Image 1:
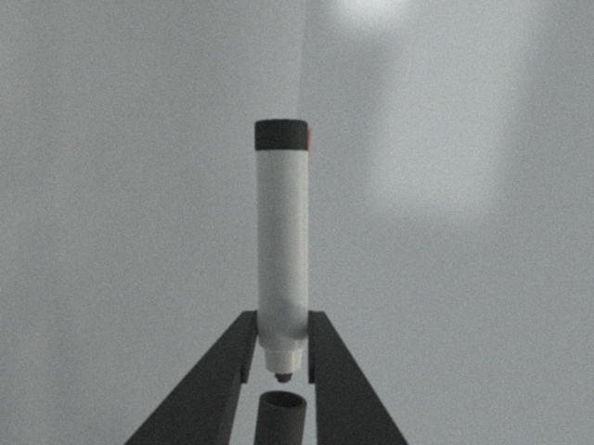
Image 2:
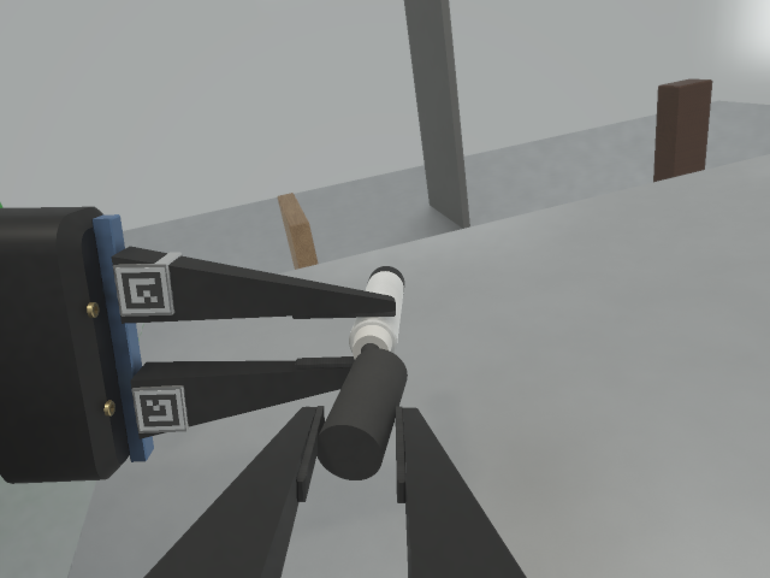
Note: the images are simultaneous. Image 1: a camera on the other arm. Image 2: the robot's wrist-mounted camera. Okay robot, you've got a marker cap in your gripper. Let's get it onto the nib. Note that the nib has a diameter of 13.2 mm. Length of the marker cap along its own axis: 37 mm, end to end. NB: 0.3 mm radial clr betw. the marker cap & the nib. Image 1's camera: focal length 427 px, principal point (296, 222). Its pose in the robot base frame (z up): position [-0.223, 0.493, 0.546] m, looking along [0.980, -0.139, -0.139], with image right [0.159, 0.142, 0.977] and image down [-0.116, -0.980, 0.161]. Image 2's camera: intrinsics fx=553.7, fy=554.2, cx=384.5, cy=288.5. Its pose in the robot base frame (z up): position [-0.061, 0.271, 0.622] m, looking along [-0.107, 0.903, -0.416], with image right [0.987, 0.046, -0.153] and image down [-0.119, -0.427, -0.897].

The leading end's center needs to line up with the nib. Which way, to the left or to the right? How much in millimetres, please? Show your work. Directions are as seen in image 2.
Leading end at (380, 372), nib at (369, 359)
Gap along the axis ≈ 9.1 mm
Pushed straight on, it lands at (382, 359)
Its miss has a component of 13.0 px to the right
Scale that way ≈ 3.15 px/mm
Offset = 13.0 / 3.15 = 4.1 mm
Final answer: 4.1 mm left
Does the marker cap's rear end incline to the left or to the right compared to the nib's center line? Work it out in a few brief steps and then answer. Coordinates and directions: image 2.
Leading end at (380, 372)
30 mm back along its center line: (355, 436)
If it were straight, that would be at (370, 424)
The difference has a component of 13.0 px to the left
At about 3.97 px/mm, that's 13.0 / 3.97 = 3.3 mm
Its rear end leans asin(3.3 / 30) = 6° that way, so its leading end points to the right
Final answer: left
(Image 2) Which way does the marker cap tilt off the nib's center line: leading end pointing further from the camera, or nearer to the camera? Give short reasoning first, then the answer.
If it were straight, the marker cap would be seen about 26° from end-on
It's seen about 35° from end-on
Its rear end leans 35 - 26 = 9° further from the camera, so its leading end points nearer to the camera
Final answer: nearer
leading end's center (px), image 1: (283, 399)
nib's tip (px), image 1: (283, 380)
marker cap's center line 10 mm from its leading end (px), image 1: (279, 427)
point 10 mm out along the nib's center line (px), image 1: (283, 408)
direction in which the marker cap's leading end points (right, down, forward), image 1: [0.13, -0.99, 0.02]
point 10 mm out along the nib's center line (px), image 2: (365, 372)
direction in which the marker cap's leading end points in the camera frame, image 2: [0.20, -0.40, 0.89]
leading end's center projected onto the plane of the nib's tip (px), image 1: (283, 374)
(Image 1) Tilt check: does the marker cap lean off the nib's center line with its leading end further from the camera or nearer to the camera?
further
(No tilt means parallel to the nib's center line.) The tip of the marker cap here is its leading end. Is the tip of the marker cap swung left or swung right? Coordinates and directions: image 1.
It's swung right.
